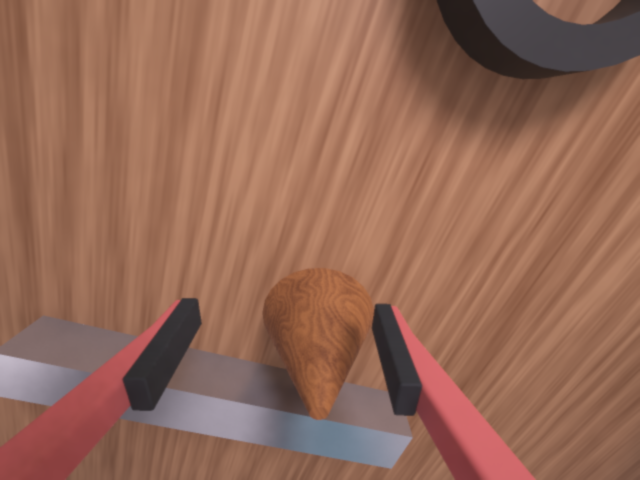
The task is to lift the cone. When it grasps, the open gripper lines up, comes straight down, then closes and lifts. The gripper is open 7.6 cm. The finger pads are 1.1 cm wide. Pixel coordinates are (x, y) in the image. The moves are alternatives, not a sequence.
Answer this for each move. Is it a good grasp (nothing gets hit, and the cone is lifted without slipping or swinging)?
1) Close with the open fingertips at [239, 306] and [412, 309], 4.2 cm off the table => No
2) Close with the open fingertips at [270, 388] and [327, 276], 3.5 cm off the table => No
